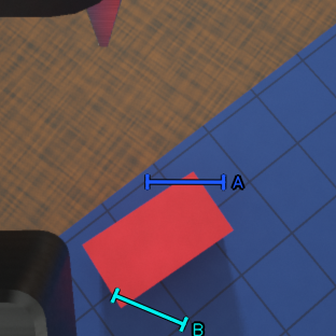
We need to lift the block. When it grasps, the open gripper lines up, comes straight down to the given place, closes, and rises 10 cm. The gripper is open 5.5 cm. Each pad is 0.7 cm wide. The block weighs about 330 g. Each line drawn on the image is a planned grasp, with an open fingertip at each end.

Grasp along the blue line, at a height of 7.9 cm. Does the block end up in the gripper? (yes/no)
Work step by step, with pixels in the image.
Open fingertips: (147, 181) and (223, 182)
Way in: clear.
Between the pads: nothing. They close 0.4 cm short of it.
Answer: no
